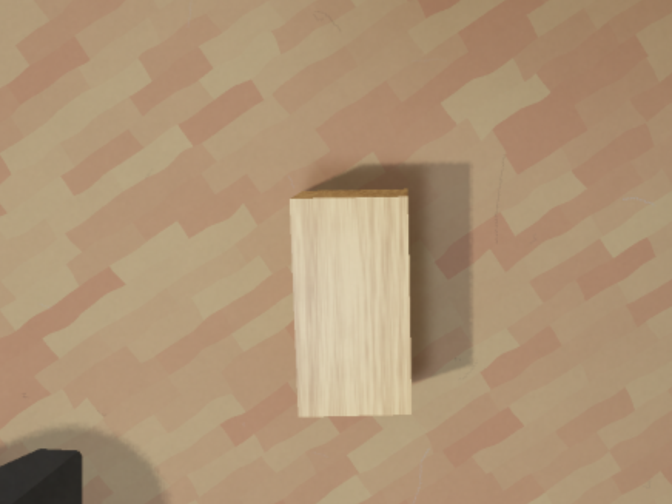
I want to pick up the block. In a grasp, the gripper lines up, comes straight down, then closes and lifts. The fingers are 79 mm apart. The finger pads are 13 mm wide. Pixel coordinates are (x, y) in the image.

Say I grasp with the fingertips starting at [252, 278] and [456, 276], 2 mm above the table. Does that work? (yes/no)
yes
